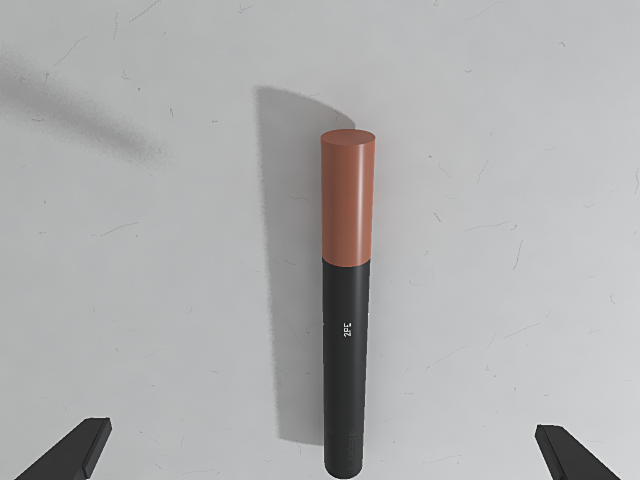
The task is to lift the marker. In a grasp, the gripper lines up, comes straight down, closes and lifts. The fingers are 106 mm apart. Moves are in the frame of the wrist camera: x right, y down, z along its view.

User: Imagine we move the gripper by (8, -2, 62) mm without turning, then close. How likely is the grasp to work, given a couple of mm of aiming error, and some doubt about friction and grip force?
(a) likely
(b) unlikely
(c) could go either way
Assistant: c

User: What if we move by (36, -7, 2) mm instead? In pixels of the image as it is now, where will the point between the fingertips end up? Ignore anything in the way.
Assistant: (462, 394)

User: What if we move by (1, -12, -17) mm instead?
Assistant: (329, 400)

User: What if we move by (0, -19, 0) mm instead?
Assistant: (322, 350)

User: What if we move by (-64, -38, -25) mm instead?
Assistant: (5, 284)

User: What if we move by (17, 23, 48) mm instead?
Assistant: (371, 445)
